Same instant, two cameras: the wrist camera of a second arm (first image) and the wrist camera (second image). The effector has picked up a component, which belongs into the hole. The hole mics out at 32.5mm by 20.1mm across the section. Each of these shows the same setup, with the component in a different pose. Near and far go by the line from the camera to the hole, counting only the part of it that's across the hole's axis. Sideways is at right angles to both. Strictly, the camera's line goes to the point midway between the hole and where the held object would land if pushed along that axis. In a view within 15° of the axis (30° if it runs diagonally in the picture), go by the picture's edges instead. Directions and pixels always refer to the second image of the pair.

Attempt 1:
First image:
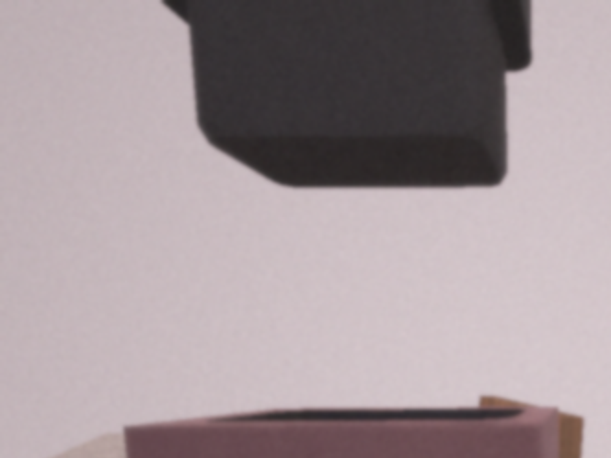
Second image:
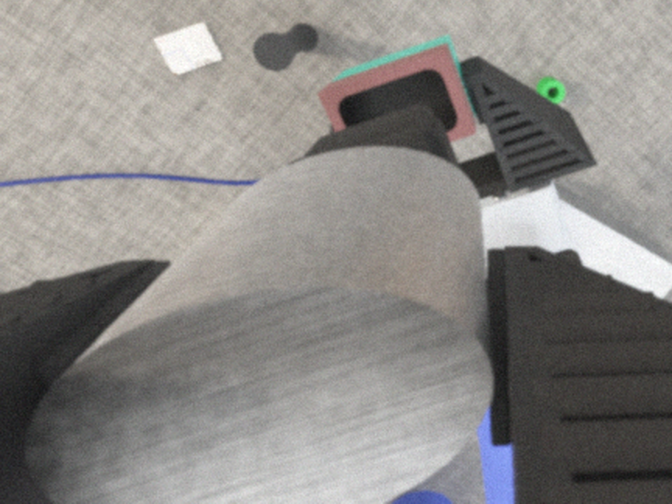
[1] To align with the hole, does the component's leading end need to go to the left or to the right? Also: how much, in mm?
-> left, 0.4 mm

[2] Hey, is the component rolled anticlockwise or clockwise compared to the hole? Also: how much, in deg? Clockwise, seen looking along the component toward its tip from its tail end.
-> 0°

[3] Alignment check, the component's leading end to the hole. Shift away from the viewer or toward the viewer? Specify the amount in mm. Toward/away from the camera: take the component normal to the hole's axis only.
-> toward, 0.4 mm
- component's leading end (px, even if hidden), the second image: (384, 149)
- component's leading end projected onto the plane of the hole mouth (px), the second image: (399, 115)

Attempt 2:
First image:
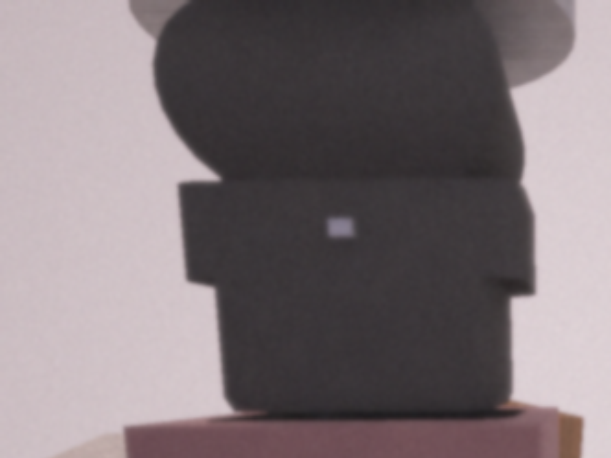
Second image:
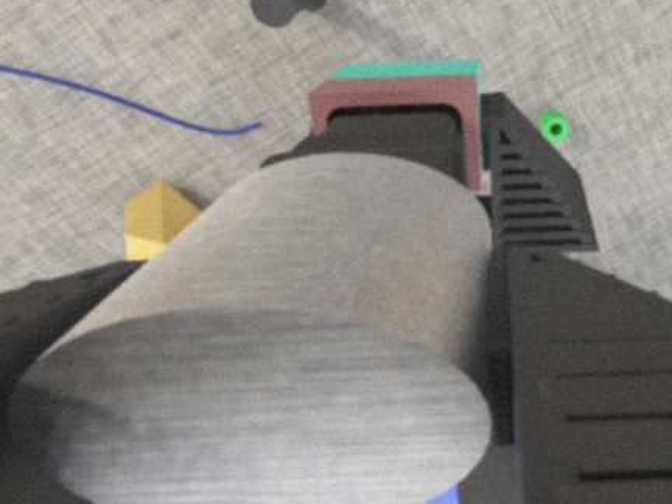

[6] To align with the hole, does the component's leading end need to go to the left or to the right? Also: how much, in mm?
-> 0.0 mm

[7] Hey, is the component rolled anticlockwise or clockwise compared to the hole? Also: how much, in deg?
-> 0°

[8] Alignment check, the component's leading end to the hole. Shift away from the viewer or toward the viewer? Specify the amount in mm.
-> 0.0 mm
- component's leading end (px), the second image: (396, 145)
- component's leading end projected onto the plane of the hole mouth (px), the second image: (397, 144)

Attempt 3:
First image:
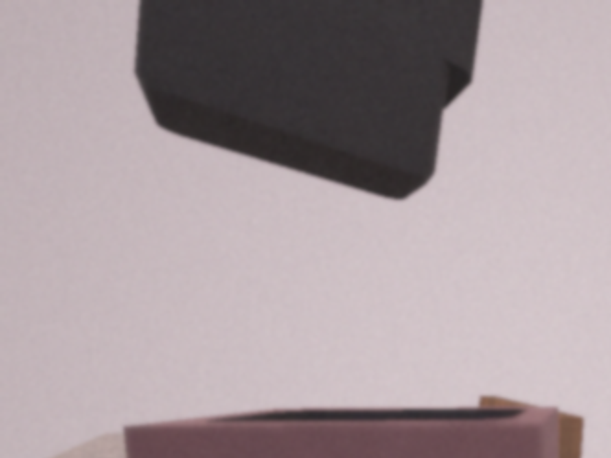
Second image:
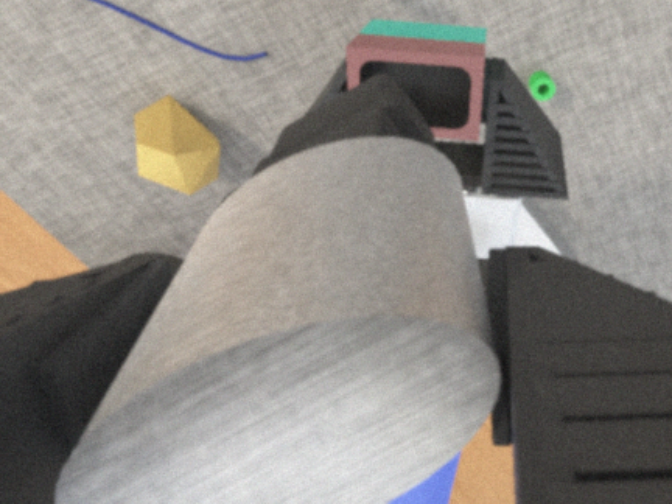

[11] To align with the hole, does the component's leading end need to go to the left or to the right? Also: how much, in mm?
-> right, 10.7 mm

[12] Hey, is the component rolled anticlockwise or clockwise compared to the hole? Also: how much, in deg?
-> anticlockwise, 32°
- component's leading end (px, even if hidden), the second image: (353, 126)
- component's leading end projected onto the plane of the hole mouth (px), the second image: (380, 81)

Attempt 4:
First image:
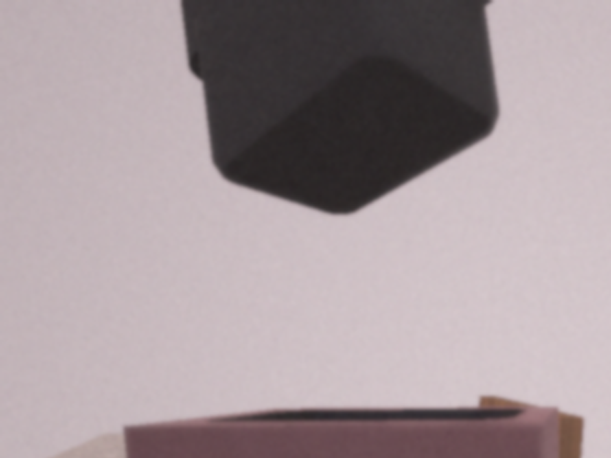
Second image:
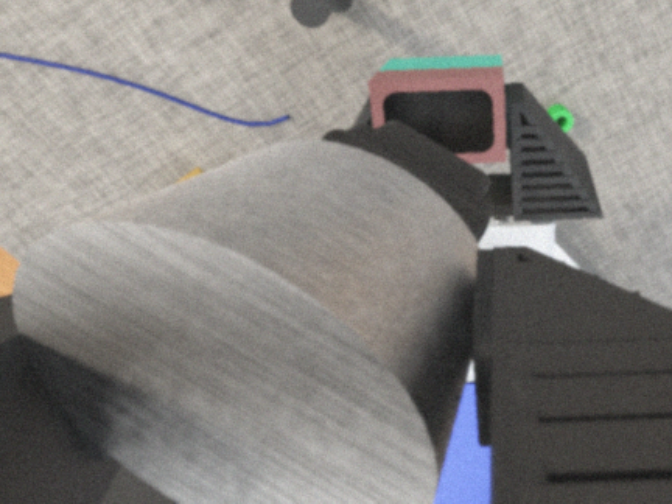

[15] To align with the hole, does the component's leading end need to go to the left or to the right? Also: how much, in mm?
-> left, 1.0 mm

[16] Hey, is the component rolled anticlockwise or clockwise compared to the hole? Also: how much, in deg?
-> clockwise, 32°

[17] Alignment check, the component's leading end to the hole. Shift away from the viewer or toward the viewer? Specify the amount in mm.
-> toward, 3.4 mm
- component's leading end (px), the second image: (428, 173)
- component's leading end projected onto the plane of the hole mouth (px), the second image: (439, 134)

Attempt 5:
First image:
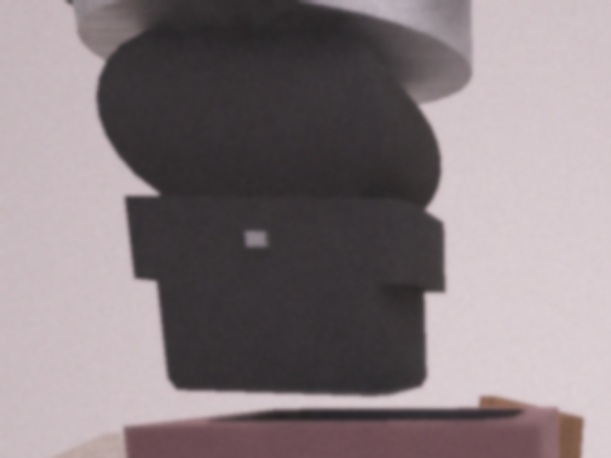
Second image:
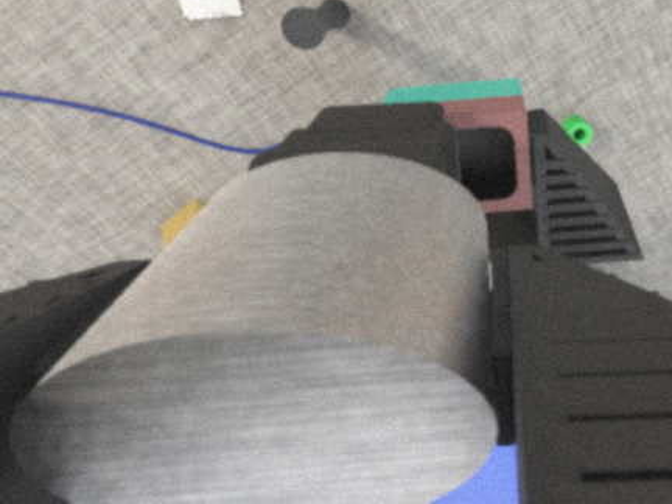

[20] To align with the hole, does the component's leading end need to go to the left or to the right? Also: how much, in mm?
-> right, 17.7 mm

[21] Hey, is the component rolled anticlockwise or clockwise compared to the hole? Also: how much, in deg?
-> clockwise, 3°

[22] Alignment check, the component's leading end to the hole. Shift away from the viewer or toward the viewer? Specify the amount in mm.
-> away, 3.8 mm
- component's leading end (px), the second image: (386, 134)
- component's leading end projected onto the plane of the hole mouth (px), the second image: (388, 130)

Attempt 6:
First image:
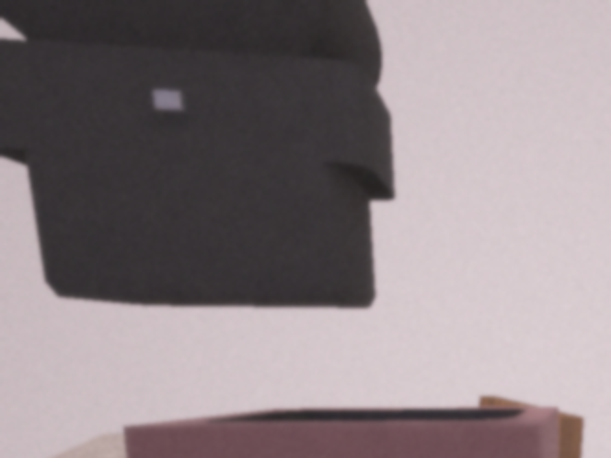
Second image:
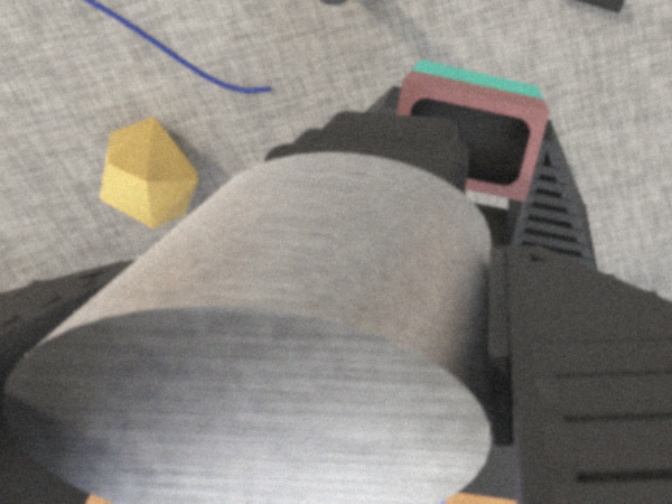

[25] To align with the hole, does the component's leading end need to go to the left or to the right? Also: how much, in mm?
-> right, 16.5 mm

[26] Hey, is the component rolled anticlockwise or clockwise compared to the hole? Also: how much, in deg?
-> anticlockwise, 8°
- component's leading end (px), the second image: (396, 145)
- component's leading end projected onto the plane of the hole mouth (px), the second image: (405, 130)
